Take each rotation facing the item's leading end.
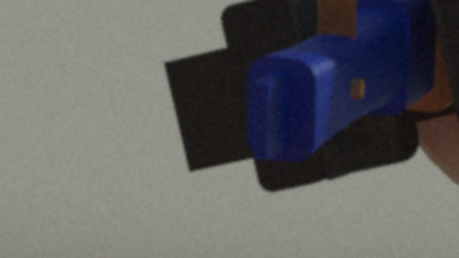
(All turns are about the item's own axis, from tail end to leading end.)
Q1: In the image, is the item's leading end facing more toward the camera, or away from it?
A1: Toward
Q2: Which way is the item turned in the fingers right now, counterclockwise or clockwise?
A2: Clockwise
